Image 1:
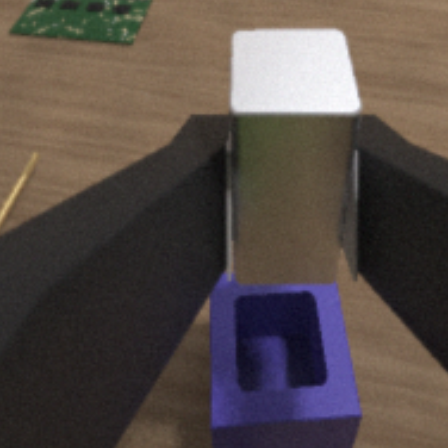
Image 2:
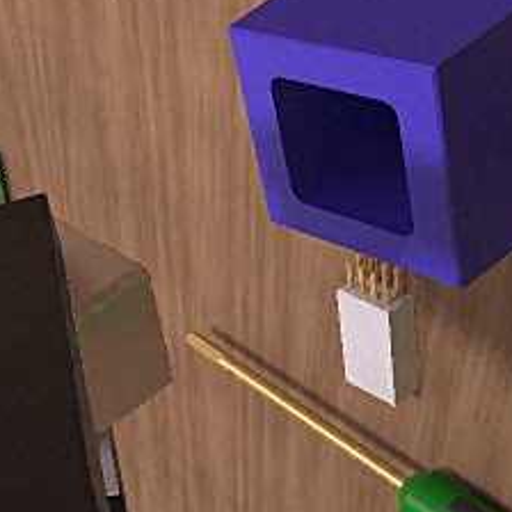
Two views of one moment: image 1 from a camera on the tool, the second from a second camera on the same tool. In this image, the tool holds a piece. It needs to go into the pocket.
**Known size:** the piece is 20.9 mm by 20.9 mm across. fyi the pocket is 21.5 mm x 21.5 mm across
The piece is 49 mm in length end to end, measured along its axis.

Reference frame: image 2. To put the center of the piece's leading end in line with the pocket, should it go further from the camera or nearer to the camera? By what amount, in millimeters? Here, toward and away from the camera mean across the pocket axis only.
Nearer, 2.6 mm
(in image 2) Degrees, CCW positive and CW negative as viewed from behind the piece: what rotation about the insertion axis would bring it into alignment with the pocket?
4°
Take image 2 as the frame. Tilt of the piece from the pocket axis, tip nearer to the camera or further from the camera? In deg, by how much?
Nearer, 1 degree
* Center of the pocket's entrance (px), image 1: (278, 337)
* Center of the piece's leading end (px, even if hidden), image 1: (283, 237)
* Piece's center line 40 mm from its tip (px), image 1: (289, 104)
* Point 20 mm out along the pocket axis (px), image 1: (281, 297)
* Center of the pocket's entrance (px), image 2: (340, 155)
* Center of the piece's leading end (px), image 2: (111, 297)
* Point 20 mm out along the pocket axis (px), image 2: (232, 233)
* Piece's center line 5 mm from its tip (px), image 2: (82, 317)
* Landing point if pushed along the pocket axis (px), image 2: (319, 148)
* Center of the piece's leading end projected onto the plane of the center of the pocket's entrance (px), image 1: (278, 322)
